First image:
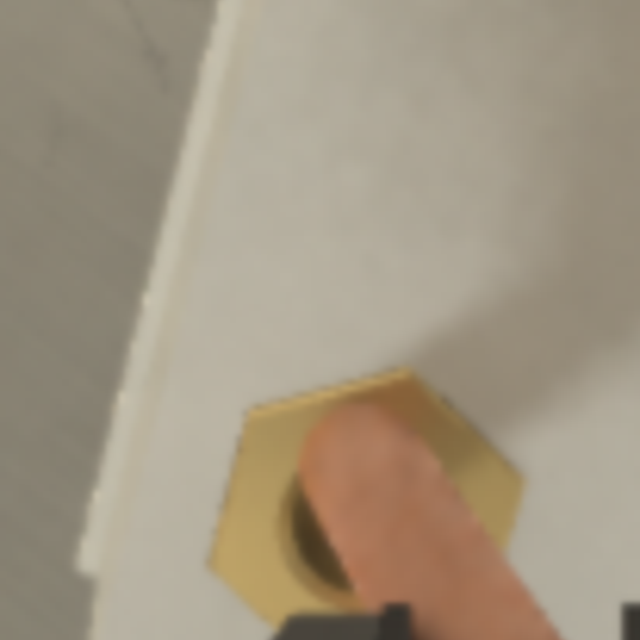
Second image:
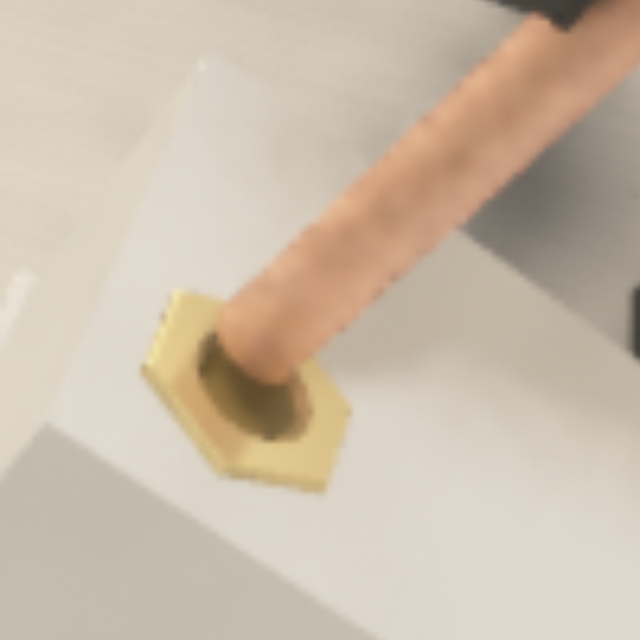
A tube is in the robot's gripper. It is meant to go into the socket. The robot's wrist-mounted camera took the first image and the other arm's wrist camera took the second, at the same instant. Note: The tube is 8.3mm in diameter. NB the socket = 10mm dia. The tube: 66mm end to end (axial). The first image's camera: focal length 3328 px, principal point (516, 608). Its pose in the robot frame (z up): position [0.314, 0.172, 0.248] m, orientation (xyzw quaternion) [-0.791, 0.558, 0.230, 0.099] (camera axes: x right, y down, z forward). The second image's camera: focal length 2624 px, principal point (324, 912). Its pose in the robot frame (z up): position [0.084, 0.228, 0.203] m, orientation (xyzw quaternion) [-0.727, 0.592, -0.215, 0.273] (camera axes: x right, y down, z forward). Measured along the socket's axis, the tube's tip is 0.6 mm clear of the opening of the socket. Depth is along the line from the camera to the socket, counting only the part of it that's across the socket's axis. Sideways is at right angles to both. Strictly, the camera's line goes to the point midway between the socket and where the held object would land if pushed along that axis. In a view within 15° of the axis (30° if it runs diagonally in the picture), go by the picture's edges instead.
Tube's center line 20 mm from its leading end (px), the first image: (410, 544)
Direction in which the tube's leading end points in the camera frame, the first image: [-0.19, -0.28, 0.94]
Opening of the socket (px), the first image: (367, 526)
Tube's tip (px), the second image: (254, 343)
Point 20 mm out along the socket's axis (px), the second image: (384, 240)
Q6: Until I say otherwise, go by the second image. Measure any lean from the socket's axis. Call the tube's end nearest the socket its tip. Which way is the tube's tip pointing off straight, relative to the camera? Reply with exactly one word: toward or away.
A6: toward
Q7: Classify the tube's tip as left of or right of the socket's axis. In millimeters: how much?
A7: 2.4 mm left
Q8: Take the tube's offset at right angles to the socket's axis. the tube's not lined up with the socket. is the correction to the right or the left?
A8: to the right
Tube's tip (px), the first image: (362, 464)
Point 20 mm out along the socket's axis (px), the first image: (382, 613)
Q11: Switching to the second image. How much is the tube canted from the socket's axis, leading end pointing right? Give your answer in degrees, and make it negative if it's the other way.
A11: -5
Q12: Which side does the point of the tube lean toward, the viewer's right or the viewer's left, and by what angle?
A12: The viewer's left, 5°
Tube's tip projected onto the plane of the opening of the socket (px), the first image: (361, 462)
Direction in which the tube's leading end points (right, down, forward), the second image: [-0.63, 0.42, 0.65]
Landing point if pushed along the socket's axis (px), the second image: (251, 347)
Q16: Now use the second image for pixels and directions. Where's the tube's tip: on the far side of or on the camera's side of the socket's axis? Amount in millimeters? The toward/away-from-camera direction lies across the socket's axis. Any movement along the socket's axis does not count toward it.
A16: 3.6 mm to the far side
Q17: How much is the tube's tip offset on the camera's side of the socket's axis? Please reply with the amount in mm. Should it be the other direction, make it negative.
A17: -3.6
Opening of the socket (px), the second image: (254, 385)
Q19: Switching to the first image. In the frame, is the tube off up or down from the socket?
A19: up
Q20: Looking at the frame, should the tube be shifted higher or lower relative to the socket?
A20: Lower
